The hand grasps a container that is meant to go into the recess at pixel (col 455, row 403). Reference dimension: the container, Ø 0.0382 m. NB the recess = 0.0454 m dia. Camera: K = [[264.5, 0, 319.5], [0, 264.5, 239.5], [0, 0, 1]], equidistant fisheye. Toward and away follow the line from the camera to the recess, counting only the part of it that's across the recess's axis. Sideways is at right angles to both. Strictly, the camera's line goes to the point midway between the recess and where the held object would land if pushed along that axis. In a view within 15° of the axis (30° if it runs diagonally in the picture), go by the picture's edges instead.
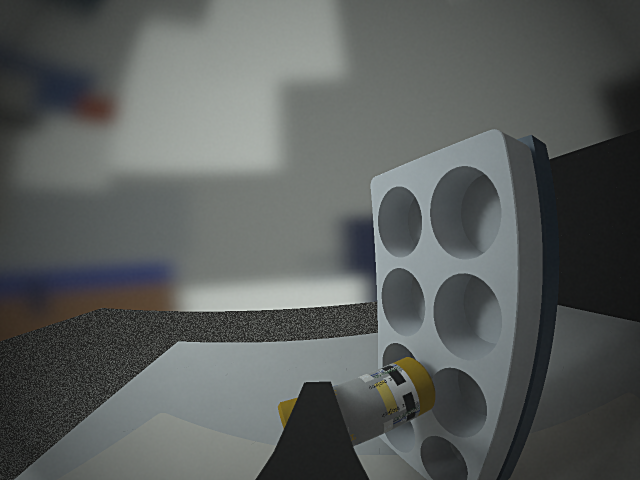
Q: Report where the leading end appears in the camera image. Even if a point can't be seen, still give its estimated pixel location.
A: (419, 382)
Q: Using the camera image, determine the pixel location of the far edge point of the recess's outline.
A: (433, 413)
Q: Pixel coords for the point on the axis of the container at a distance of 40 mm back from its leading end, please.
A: (361, 409)
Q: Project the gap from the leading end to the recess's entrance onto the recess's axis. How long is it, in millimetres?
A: 3.4 mm
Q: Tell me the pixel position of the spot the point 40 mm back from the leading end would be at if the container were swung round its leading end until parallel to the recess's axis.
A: (363, 404)
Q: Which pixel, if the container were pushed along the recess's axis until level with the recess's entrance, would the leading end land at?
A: (423, 381)
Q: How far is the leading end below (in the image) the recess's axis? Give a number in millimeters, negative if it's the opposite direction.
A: -22.5
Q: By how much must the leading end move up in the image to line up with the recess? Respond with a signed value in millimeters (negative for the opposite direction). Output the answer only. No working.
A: -22.5
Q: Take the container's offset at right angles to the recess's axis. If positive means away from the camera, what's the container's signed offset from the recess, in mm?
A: +17.9 mm
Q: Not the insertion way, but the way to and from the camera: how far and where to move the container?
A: 17.9 mm closer to the camera
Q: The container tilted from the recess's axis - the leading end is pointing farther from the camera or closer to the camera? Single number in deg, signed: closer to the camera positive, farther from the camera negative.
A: 11
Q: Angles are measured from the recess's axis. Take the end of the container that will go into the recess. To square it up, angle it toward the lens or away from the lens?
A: Away from the lens
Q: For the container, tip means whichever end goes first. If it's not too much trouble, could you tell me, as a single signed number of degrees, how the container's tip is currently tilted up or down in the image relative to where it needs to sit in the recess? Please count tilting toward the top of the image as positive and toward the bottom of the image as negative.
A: +2°
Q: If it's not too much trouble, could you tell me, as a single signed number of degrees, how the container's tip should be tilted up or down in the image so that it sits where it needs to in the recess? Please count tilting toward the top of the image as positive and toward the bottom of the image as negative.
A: -2°
